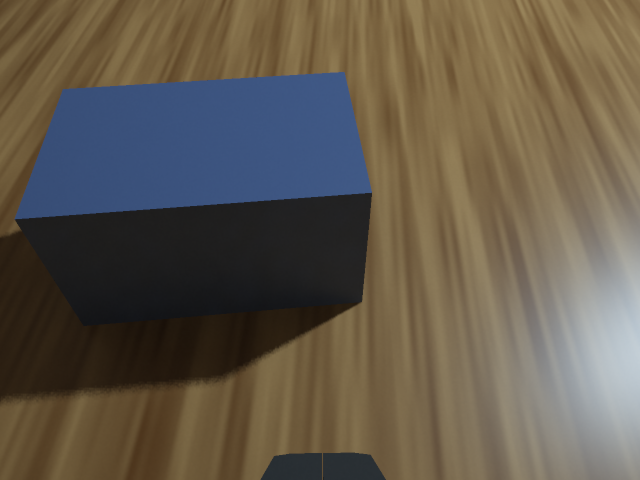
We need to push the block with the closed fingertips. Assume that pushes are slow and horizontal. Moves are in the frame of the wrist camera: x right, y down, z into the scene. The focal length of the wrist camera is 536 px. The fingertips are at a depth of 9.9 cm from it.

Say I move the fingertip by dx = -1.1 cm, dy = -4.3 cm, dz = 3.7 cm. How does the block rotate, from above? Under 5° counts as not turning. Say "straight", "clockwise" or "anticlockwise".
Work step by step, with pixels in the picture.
The push goes from [322, 463] to [277, 233].
In the picture, it goes mostly up.
The center of mass is at [215, 197]. Projected to the push's height, it's at [217, 205].
The push's line passes right of the center of mass.
Pushing up, right of the center of mass, turns it counterclockwise.
Answer: anticlockwise

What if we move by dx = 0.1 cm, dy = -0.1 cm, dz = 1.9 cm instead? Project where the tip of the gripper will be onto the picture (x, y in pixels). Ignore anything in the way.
[326, 425]

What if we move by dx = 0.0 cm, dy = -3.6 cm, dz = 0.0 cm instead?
[322, 268]
